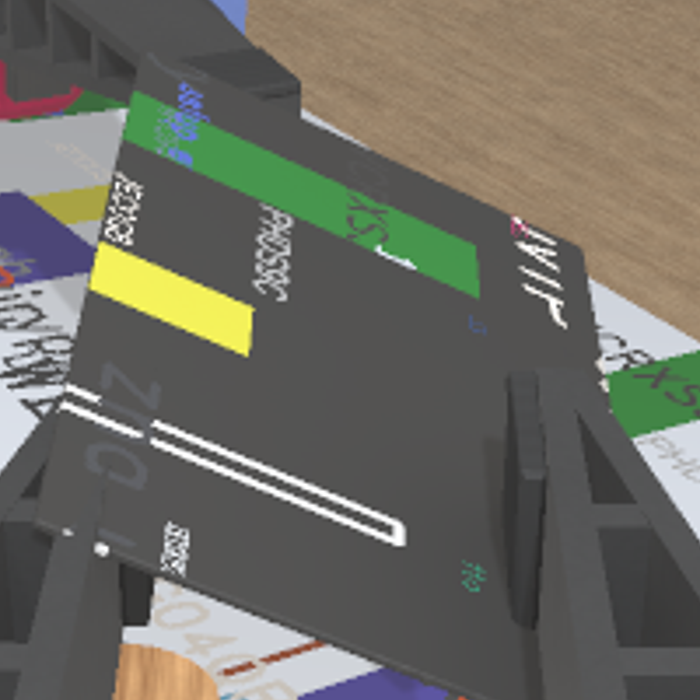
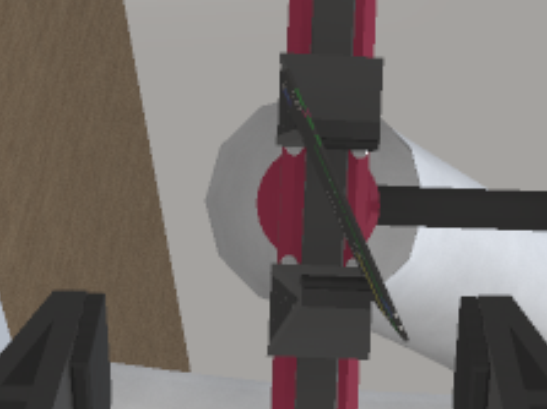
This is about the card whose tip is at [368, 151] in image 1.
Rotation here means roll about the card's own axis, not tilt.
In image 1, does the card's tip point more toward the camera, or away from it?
away
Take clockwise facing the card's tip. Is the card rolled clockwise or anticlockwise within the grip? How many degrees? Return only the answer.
26° anticlockwise
